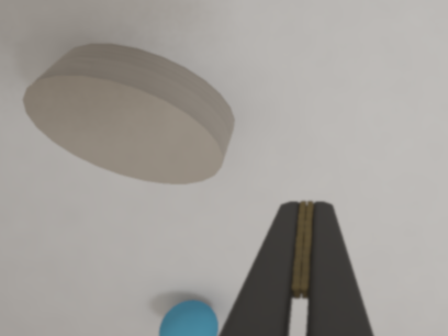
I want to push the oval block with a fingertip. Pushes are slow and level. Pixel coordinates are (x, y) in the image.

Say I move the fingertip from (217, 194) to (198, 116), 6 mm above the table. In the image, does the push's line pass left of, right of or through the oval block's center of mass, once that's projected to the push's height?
Right of it

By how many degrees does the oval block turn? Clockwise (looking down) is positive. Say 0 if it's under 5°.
-18
